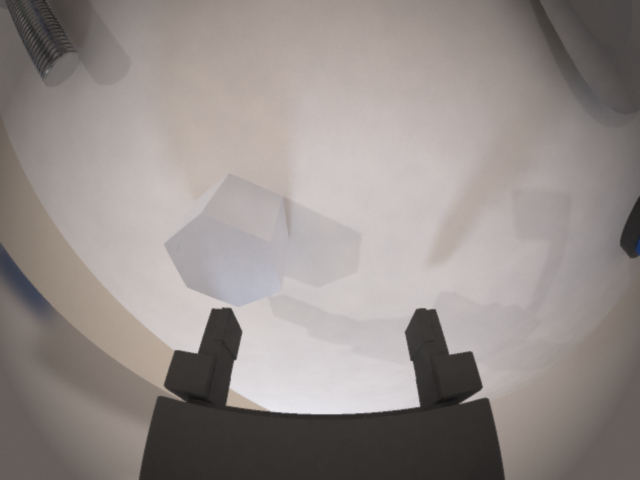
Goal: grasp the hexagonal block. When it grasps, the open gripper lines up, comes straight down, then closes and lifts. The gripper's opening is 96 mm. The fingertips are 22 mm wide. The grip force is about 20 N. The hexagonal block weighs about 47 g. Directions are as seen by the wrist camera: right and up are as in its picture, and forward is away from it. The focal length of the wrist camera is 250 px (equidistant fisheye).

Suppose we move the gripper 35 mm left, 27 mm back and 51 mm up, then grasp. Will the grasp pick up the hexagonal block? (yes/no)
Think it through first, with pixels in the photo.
Open fingertips: [153, 227] and [356, 226]
Their height above the table: 12 mm
Way in: clear.
The fingers overlap it by 19 mm from their tips.
Width at the pads: 44 mm
Once gripped, the pads press on it head-on.
Weight: about 47 g
Center of mass: [232, 242], 6 mm horizontally from the middle of where it's gripped
The pads can hold that.
Answer: yes
